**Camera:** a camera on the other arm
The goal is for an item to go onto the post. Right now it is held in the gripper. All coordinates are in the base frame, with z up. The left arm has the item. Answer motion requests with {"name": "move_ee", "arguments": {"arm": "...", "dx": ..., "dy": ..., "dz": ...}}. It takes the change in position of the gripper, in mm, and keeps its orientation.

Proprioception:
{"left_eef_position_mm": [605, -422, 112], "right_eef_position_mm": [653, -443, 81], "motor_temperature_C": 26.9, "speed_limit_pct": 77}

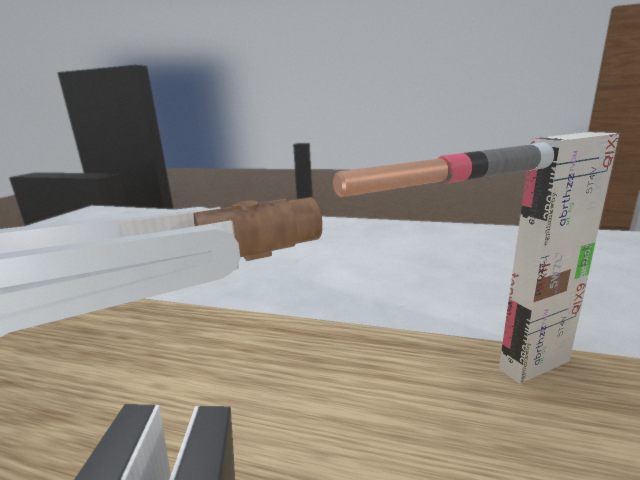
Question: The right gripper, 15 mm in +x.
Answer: {"name": "move_ee", "arguments": {"arm": "right", "dx": 15, "dy": 0, "dz": 0}}
